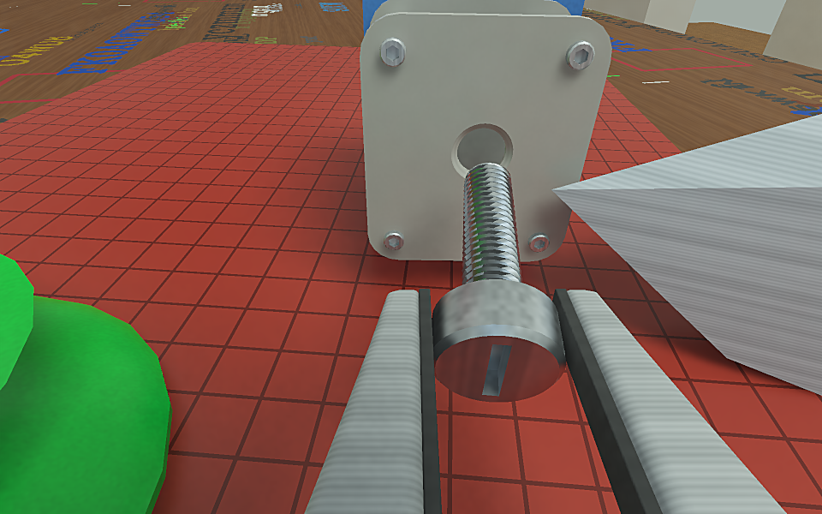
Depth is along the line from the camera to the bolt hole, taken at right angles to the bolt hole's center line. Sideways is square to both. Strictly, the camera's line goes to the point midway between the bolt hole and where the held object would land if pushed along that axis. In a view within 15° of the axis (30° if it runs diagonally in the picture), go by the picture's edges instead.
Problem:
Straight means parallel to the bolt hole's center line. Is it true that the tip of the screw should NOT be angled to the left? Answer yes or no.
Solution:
no
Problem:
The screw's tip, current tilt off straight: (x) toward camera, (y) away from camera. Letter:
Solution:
x
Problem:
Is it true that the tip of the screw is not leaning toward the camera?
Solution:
No
